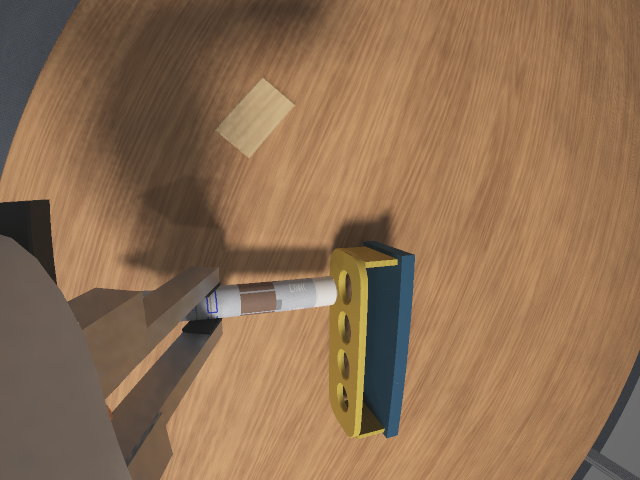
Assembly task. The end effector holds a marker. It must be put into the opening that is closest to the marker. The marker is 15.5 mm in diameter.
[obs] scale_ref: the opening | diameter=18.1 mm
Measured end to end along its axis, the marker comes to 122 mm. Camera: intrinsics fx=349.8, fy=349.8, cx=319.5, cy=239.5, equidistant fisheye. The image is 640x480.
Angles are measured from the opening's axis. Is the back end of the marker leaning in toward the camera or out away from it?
toward
